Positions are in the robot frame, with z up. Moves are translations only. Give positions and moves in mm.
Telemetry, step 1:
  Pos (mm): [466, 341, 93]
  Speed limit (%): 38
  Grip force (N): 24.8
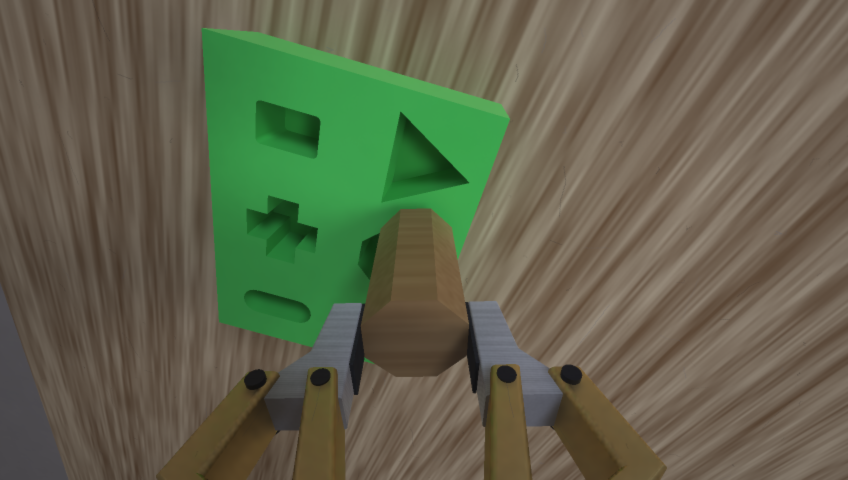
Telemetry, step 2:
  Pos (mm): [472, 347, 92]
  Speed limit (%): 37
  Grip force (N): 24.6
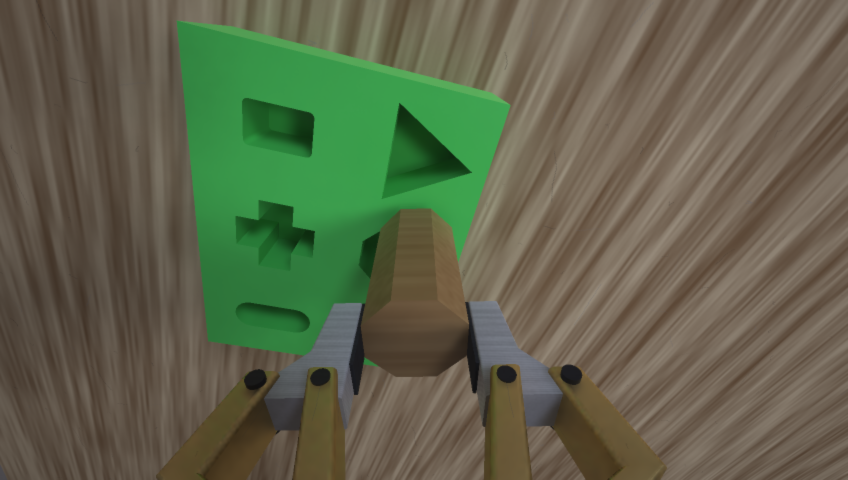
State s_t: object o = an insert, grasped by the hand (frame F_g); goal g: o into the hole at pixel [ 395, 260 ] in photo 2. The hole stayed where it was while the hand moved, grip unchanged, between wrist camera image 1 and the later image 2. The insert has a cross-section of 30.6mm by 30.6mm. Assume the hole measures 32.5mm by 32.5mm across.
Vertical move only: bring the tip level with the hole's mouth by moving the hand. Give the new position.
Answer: [472, 347, 88]
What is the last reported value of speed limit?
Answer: 37%
